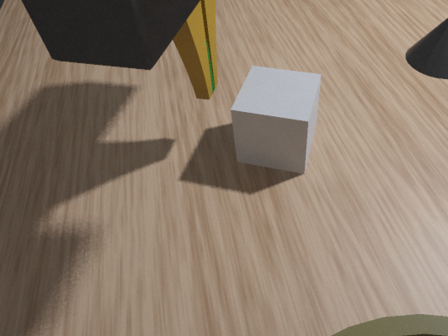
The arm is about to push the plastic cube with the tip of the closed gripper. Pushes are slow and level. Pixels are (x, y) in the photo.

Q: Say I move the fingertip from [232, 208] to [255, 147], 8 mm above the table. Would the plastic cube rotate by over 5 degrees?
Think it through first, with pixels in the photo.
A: In the photo, it goes mostly up.
The center of mass is at [278, 119]. Projected to the push's height, it's at [278, 133].
The push's line passes left of the center of mass.
Pushing up, left of the center of mass, turns it clockwise.
Answer: Yes.
